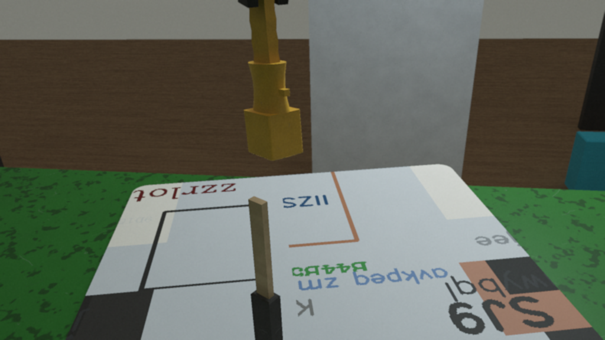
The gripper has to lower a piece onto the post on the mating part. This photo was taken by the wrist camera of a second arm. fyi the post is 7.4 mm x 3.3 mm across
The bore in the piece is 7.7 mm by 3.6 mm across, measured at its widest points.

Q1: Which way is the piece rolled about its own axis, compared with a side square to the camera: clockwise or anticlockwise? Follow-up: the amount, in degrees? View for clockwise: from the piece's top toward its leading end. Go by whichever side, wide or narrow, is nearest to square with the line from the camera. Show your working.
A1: Across its leading end, its midline runs from x=259, y=156 to x=290, y=148
Square to the camera, that would run from x=256, y=154 to x=293, y=150
So it's rolled about 31° anticlockwise
Answer: 31 deg anticlockwise
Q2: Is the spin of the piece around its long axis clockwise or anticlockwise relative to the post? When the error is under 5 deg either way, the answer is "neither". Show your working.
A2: Across its leading end, its midline runs from x=259, y=156 to x=290, y=148
Matched to the post, that would run from x=262, y=157 to x=287, y=147
So it's rolled about 14° clockwise
Answer: clockwise
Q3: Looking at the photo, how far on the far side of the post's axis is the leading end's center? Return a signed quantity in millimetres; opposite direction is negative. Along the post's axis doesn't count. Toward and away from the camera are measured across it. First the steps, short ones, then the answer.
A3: Leading end at x=275, y=152, post at x=257, y=200
Gap along the axis ≈ 16.3 mm
Pushed straight on, it lands at x=277, y=188
Its miss has a component of 10.2 px further from the camera
Scale that way ≈ 1.19 px/mm
Offset = 10.2 / 1.19 = 8.6 mm
Answer: 8.6
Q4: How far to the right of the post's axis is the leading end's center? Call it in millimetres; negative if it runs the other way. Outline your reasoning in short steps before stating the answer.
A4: Leading end at x=275, y=152, post at x=257, y=200
Gap along the axis ≈ 16.3 mm
Pushed straight on, it lands at x=277, y=188
Its miss has a component of 20.6 px to the right
Scale that way ≈ 2.5 px/mm
Offset = 20.6 / 2.5 = 8.2 mm
Answer: 8.2
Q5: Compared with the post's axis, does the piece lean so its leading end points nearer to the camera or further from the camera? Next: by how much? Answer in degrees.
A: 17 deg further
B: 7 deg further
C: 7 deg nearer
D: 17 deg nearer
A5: C
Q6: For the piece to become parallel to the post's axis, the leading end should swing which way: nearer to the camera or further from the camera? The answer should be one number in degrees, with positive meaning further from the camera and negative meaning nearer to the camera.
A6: 7
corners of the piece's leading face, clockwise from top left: x=247, y=151, x=277, y=144, x=304, y=152, x=272, y=161
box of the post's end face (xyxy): [248, 196, 267, 204]
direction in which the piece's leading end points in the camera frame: [0.07, 0.94, 0.32]
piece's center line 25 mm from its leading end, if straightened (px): x=271, y=90
